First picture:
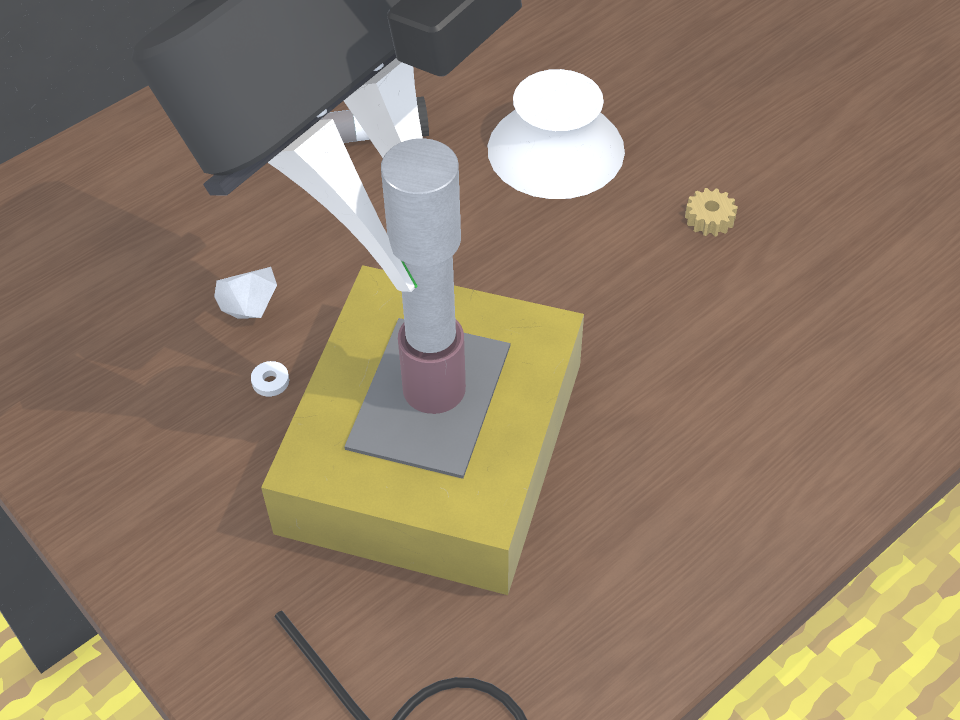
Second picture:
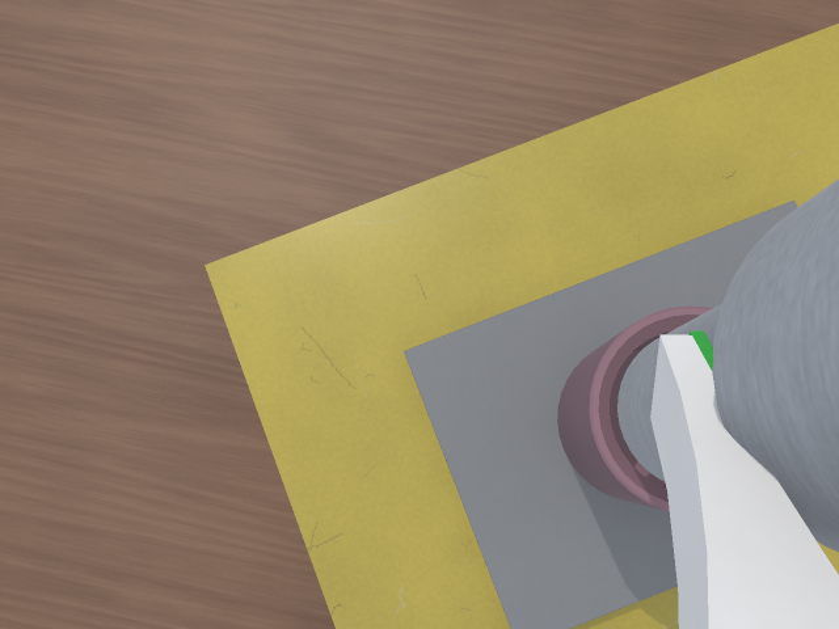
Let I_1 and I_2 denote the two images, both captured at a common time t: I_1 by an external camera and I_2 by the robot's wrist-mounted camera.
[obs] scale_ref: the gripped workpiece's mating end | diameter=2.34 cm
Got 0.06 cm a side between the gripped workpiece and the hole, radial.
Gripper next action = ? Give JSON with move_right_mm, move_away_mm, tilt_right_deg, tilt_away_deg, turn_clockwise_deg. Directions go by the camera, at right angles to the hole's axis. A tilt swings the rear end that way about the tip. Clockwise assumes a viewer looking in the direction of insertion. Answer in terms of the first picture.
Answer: {"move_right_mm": 0.0, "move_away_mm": -0.1, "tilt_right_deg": 0, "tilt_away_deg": 0, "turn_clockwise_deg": 0}
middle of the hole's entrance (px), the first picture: [430, 336]
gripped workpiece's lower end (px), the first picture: [430, 332]
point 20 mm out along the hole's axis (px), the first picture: [429, 309]
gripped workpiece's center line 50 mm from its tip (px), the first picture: [426, 262]
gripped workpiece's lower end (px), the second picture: [698, 408]
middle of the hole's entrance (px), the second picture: [694, 409]
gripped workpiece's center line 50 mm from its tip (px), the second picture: [833, 384]
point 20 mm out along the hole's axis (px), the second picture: [734, 402]
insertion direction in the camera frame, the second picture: [0.02, 0.14, 0.99]
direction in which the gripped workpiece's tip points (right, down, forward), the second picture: [0.02, 0.14, 0.99]
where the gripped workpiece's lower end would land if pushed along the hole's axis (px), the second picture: [694, 409]
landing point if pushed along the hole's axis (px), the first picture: [430, 335]

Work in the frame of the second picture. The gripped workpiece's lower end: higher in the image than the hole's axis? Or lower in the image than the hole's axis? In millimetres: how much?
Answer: 0 mm

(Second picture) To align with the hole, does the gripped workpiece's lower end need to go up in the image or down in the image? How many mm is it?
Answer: 0 mm
